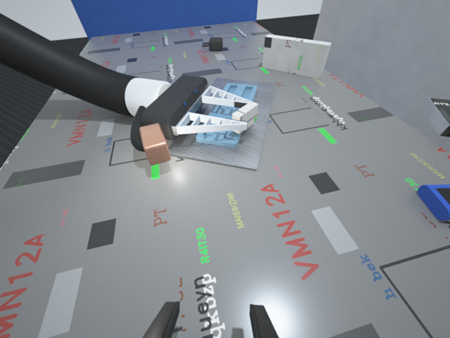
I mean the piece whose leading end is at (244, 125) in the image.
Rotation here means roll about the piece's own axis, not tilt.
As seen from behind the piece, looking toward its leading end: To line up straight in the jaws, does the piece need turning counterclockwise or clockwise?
Counterclockwise
